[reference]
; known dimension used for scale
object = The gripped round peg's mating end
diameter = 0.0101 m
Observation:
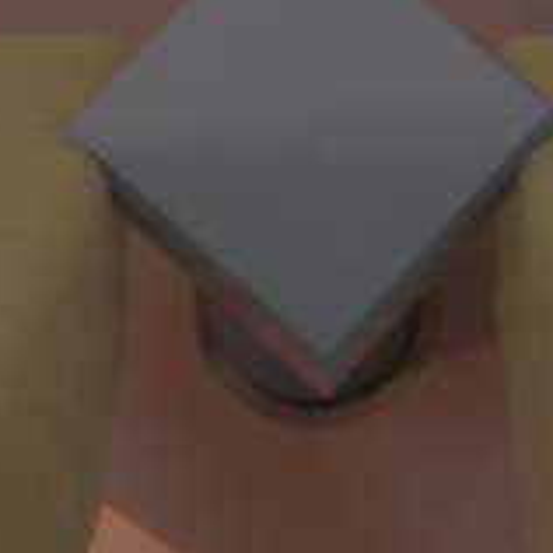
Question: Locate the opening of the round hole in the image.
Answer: (317, 304)
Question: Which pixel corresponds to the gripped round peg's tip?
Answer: (312, 300)
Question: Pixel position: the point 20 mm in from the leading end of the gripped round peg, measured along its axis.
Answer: (312, 215)
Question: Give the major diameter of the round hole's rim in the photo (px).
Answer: 208
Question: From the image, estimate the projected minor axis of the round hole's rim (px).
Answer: 204
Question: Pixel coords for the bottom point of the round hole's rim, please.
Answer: (317, 408)
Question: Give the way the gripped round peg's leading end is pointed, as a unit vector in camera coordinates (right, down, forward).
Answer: [0.01, 0.27, 0.96]
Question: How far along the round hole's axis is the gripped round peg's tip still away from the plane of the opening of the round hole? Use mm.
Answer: Unclear when looking along the axis: probably 0 to 17 mm. A look from the side would help.
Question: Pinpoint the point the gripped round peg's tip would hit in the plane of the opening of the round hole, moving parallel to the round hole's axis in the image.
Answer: (317, 304)
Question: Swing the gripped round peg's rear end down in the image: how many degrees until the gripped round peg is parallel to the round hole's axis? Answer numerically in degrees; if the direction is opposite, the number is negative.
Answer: +6
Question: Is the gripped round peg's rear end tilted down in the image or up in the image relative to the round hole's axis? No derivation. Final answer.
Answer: up
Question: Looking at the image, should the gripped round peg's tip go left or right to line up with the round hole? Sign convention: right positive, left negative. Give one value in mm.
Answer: 0.0
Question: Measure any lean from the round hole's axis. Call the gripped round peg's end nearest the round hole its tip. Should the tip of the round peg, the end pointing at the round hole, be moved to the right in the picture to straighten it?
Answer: Yes
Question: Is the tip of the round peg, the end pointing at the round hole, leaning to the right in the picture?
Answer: No
